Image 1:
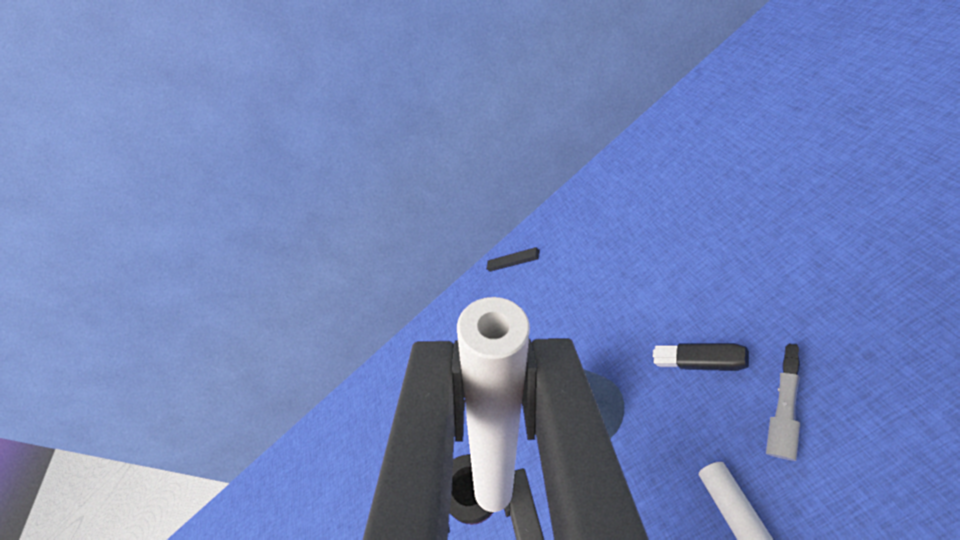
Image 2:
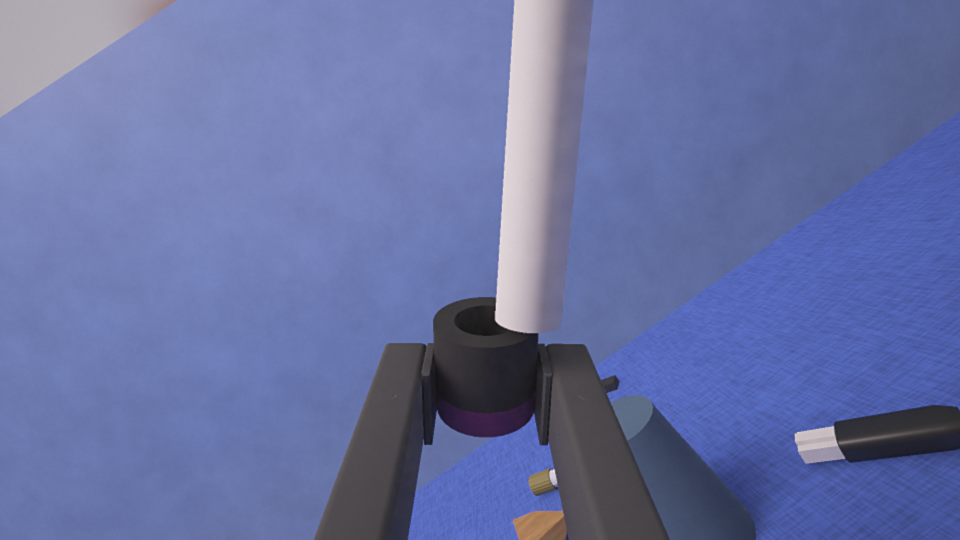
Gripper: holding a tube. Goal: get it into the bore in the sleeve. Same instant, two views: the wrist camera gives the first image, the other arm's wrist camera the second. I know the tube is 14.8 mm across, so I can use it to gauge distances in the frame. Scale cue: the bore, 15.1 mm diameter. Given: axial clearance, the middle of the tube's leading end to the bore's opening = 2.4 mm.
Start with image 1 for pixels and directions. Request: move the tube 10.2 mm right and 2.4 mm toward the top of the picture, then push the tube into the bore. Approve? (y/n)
No. That move goes the wrong way. Tilt the tube's tail end 8° toward the bottom of the picture, pivoting on its tip. Shift the tube 10.2 mm left and 2.4 mm toward the top of the picture. Then push it straight in.
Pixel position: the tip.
(493, 491)
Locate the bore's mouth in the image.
(468, 486)
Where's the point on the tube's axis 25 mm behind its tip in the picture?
(493, 472)
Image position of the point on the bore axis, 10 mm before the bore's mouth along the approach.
(466, 482)
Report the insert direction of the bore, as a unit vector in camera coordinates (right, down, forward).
[0.04, 0.52, 0.85]
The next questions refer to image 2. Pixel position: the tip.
(528, 320)
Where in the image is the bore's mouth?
(486, 319)
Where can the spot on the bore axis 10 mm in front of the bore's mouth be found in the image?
(486, 280)
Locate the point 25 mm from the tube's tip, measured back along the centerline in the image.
(537, 209)
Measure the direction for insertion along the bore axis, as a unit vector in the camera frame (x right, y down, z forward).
[0.00, 0.92, 0.38]
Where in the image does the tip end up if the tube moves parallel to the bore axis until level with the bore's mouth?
(527, 329)
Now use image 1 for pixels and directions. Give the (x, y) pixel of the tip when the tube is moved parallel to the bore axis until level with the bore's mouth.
(493, 492)
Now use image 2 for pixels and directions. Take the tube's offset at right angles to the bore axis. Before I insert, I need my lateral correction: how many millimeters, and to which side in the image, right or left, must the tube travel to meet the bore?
9.7 mm, left
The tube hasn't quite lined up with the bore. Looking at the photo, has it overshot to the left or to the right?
It has overshot to the right.
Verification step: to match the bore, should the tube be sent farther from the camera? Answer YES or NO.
YES
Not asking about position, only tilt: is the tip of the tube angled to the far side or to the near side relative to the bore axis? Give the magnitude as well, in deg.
7° to the near side
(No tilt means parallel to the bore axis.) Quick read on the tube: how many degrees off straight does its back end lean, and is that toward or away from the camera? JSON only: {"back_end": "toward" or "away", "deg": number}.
{"back_end": "away", "deg": 7}
